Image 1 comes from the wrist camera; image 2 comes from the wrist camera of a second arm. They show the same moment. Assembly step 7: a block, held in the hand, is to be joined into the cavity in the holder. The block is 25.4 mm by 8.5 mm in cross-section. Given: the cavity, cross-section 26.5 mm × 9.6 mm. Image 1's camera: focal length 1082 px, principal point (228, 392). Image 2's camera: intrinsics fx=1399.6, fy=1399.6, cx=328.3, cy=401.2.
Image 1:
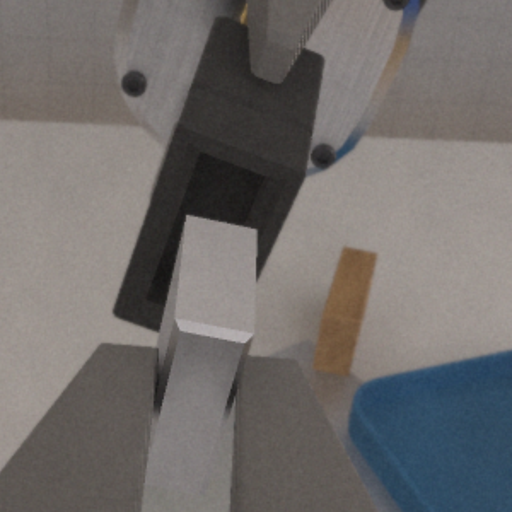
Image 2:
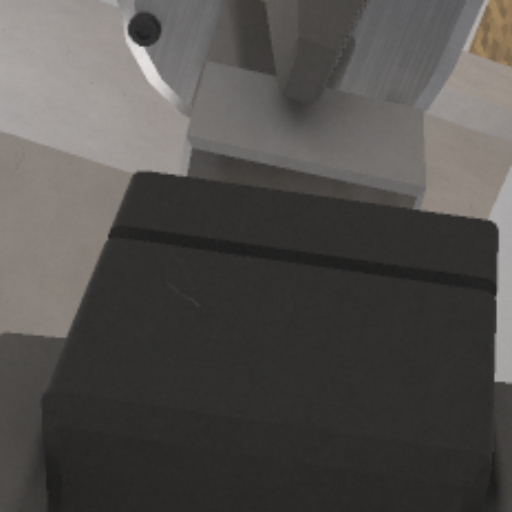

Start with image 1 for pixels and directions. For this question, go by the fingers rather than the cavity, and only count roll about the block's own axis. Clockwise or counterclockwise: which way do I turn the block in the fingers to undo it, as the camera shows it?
counterclockwise

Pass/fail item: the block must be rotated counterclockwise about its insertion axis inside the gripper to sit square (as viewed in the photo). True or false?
True

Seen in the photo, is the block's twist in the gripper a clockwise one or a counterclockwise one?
It's a clockwise twist.

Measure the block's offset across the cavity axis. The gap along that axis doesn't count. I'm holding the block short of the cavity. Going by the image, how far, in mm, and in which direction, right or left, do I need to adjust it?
1.6 mm, left

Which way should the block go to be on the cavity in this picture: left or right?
left

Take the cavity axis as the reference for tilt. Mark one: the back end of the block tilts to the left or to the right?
right

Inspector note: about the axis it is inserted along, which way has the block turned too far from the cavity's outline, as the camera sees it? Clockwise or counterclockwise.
counterclockwise

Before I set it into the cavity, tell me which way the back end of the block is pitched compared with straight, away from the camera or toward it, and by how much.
Toward the camera by 3°

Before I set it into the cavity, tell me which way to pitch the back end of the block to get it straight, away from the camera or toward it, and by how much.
Away from the camera by 3°

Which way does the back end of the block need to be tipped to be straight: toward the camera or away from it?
The back end needs to be tipped away from the camera.

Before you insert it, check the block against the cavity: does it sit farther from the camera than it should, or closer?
Closer
